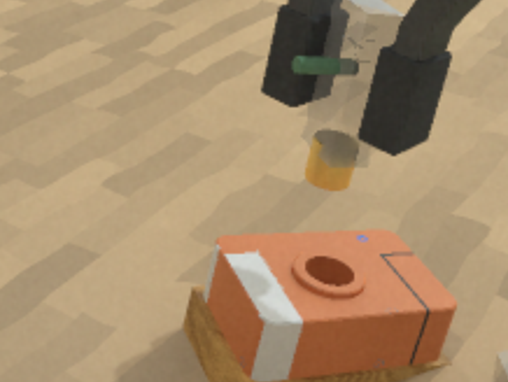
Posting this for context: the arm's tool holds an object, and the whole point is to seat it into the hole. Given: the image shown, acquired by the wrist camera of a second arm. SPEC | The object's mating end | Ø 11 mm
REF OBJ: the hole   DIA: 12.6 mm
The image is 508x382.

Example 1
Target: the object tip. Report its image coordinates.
(326, 179)
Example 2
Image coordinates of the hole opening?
(329, 270)
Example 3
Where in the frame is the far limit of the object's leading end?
(329, 171)
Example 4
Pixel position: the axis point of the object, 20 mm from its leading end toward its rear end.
(346, 103)
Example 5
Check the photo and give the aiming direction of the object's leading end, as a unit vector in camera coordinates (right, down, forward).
[-0.21, 0.91, 0.36]
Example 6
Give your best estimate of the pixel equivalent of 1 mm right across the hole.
4.1
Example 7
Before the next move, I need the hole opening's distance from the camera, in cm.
22.7 cm
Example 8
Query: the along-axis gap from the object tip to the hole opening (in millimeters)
23.3
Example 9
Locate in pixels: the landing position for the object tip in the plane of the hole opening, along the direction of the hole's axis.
(304, 262)
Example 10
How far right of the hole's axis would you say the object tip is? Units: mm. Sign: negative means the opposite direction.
-6.5
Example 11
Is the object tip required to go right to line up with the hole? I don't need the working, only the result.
yes
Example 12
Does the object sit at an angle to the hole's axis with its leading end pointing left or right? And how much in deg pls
0.8° right
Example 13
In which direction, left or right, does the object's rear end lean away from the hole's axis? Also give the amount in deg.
0.8° left
